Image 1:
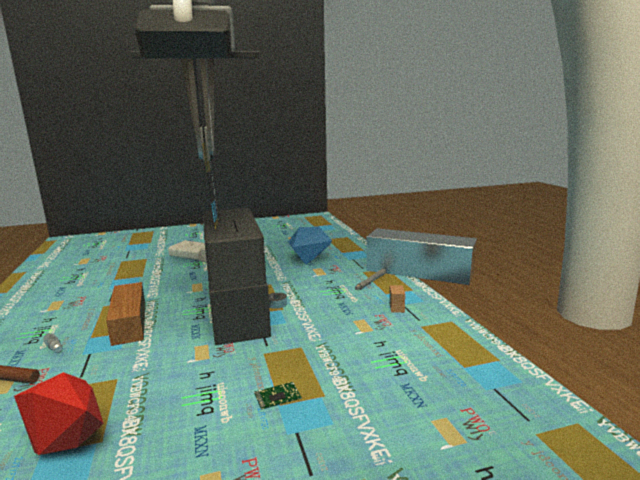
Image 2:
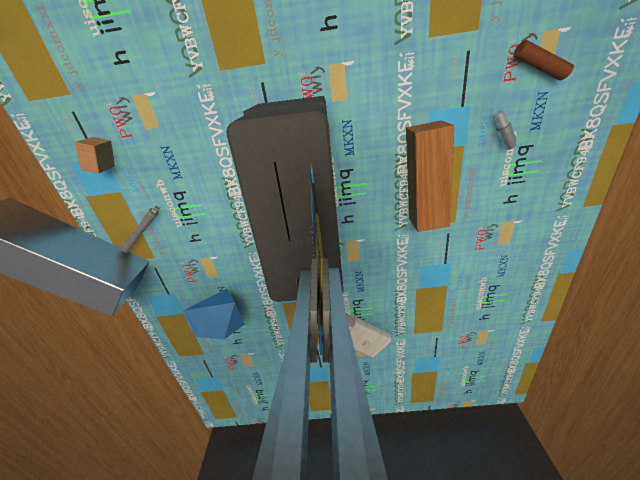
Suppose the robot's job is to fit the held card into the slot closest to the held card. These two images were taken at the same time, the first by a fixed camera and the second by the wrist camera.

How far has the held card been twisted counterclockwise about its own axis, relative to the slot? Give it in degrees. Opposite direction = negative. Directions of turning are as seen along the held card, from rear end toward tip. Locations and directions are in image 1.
-6
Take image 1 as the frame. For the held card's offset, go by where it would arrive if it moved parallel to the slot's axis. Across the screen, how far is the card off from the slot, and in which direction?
18 mm to the left
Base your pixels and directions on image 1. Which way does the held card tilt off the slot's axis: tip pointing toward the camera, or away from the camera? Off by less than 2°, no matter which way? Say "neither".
toward
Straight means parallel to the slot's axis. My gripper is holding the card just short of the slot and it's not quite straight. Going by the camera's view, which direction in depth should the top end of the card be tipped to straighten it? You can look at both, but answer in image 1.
Toward the camera
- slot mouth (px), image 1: (235,225)
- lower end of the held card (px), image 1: (217,224)
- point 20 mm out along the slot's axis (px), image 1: (233,207)
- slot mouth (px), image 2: (282,204)
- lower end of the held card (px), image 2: (311,206)
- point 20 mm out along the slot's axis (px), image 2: (279,218)
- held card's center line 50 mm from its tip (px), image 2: (316,255)
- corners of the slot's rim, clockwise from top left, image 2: (273,163), (276,163), (290,240), (288,240)
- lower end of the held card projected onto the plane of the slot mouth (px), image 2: (311,204)
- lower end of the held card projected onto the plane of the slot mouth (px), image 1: (217,226)
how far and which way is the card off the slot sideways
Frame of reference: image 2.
18 mm right
